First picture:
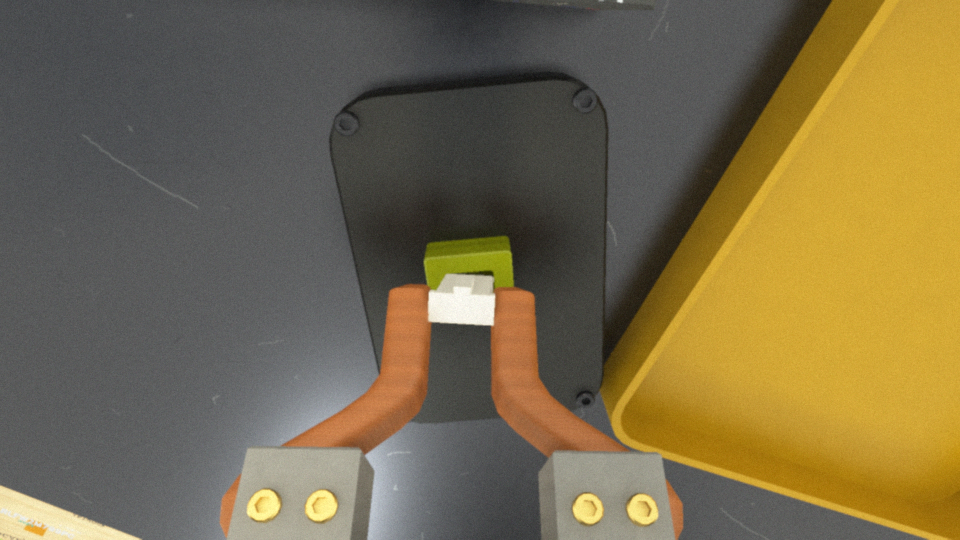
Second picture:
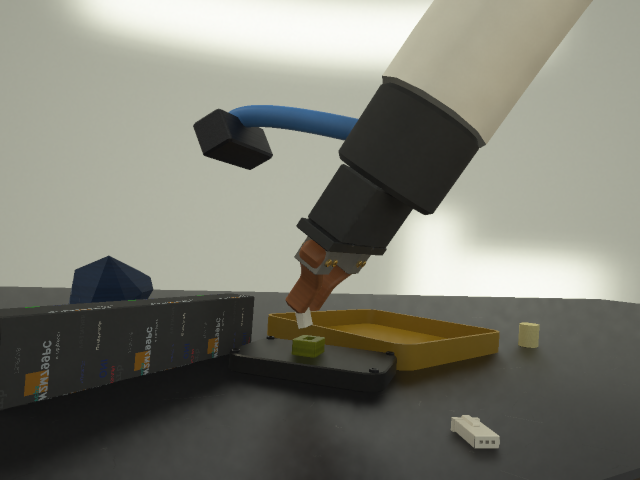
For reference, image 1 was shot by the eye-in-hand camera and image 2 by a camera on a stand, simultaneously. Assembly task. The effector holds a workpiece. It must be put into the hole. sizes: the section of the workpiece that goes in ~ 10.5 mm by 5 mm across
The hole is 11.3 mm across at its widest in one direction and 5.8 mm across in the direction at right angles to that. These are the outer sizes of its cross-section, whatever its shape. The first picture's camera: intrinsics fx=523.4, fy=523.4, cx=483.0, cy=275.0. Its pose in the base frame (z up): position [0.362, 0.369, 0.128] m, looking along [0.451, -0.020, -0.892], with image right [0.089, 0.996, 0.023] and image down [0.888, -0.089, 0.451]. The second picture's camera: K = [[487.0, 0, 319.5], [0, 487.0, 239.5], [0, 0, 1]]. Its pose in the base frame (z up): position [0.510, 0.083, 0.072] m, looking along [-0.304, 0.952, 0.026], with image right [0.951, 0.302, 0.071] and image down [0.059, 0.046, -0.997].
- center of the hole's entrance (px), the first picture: [470, 283]
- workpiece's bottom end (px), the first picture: [469, 285]
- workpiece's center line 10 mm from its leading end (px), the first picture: [465, 296]
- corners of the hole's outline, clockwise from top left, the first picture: [444, 274], [493, 269], [495, 291], [447, 295]
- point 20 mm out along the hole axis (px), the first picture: [470, 329]
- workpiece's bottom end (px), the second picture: [305, 326]
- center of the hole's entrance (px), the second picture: [309, 338]
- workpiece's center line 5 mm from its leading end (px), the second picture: [304, 318]
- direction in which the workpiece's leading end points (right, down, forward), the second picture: [0.21, 0.98, -0.07]
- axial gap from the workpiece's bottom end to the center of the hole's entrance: 6.6 mm
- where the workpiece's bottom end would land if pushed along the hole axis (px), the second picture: [305, 337]
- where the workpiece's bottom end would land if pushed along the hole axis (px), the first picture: [469, 272]
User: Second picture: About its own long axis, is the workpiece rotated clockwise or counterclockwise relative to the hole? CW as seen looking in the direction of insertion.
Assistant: clockwise
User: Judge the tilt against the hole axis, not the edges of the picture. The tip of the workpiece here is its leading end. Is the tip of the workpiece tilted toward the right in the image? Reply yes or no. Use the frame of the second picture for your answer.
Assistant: yes
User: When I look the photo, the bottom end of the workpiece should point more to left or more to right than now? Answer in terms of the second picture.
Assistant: left
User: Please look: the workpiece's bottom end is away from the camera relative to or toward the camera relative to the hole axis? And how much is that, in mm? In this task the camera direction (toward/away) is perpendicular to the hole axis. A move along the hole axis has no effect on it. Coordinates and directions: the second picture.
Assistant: away, 0.9 mm
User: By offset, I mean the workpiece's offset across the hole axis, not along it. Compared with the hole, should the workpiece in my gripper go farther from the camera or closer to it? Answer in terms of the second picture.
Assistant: It should go closer to the camera.
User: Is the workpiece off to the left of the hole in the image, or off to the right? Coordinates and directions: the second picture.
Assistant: It's off to the left.
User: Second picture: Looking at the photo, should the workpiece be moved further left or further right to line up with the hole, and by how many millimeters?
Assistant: Further right, 2.6 mm
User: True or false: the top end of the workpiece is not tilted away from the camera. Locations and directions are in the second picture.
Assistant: False
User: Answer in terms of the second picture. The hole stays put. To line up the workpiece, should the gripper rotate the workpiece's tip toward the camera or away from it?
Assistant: Rotate the tip 3° away from the camera.
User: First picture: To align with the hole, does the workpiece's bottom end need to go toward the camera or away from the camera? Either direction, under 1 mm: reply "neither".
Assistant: away
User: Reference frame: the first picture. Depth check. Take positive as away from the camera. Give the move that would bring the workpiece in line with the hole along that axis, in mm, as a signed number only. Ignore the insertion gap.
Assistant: +2.8
